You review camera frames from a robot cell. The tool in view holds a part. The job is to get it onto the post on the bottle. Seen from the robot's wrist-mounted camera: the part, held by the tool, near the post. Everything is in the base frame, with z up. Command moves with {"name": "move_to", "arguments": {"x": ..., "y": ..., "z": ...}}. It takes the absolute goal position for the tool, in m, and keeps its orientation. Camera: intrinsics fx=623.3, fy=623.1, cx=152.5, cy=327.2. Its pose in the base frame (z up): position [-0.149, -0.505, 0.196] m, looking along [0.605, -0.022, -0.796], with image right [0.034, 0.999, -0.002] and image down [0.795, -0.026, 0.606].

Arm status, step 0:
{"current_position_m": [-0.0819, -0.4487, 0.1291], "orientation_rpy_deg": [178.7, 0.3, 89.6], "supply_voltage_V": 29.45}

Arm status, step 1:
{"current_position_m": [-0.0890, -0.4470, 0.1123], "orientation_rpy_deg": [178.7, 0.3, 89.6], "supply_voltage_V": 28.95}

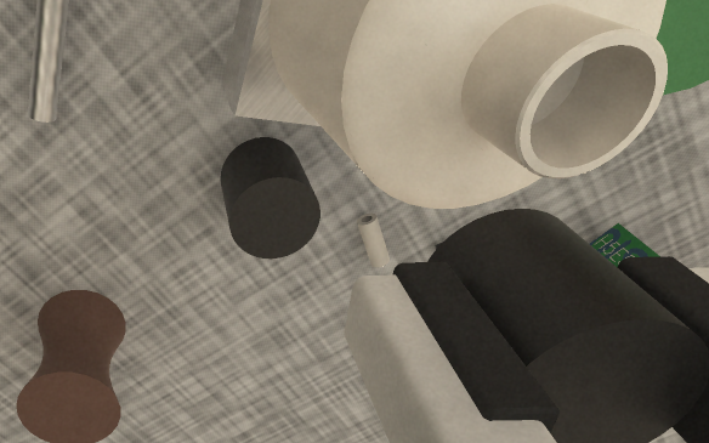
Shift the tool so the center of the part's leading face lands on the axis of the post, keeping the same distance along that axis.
{"name": "move_to", "arguments": {"x": -0.1167, "y": -0.4388, "z": 0.1119}}

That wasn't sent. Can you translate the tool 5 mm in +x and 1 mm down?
{"name": "move_to", "arguments": {"x": -0.0840, "y": -0.4470, "z": 0.1113}}

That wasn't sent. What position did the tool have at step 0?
[-0.0819, -0.4487, 0.1291]
